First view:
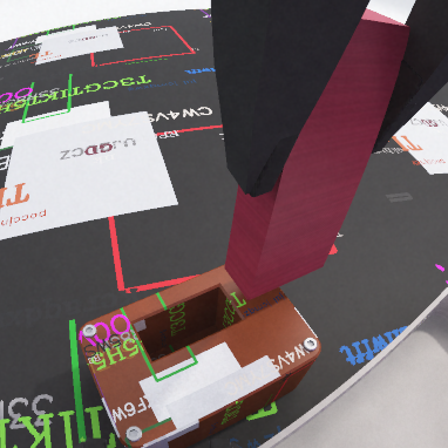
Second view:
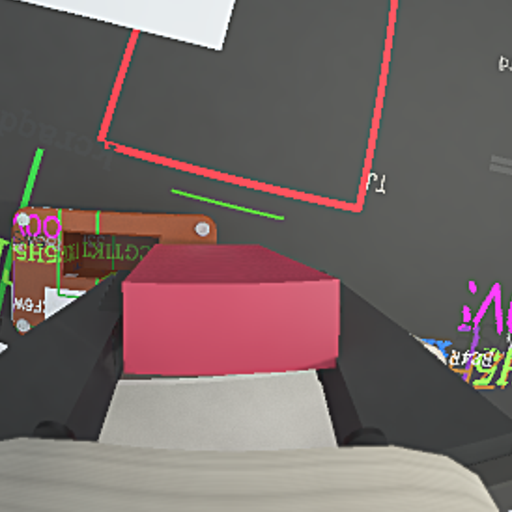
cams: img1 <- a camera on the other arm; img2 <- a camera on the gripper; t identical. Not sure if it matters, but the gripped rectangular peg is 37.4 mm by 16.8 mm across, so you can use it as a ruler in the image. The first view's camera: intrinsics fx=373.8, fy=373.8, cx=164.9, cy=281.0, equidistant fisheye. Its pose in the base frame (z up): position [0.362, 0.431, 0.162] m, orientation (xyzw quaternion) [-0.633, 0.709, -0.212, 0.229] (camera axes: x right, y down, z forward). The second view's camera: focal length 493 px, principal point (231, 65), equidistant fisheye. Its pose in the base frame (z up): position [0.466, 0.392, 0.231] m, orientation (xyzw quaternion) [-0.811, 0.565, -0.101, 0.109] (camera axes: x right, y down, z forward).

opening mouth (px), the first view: (187, 321)
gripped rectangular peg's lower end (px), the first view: (275, 267)
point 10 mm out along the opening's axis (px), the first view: (187, 307)
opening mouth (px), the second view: (109, 257)
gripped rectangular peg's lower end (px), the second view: (207, 267)
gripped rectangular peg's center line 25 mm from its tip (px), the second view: (210, 276)
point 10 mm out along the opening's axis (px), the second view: (104, 260)
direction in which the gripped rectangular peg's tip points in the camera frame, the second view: [-0.09, 0.29, 0.95]
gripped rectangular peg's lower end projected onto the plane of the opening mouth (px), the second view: (207, 263)
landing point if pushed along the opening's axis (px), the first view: (270, 285)
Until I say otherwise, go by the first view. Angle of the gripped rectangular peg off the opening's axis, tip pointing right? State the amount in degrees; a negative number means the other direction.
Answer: -2.4
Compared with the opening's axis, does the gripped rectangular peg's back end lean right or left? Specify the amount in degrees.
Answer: 2.4° right
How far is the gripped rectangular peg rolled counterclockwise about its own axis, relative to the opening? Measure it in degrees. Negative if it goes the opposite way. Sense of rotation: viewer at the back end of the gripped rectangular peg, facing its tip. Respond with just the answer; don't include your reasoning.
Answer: 0.0
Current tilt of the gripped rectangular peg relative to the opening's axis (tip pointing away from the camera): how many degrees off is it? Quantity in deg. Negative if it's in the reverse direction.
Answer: -1.9
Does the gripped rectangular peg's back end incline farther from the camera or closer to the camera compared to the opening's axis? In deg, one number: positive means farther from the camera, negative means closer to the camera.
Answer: 1.9
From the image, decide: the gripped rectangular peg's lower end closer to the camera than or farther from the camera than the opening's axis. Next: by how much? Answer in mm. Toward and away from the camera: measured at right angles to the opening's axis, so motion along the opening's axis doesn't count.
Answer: 23 mm farther
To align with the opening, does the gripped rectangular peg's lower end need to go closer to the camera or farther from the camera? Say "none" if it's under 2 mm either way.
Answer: closer
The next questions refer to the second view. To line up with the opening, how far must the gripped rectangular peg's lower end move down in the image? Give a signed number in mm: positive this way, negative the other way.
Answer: -1
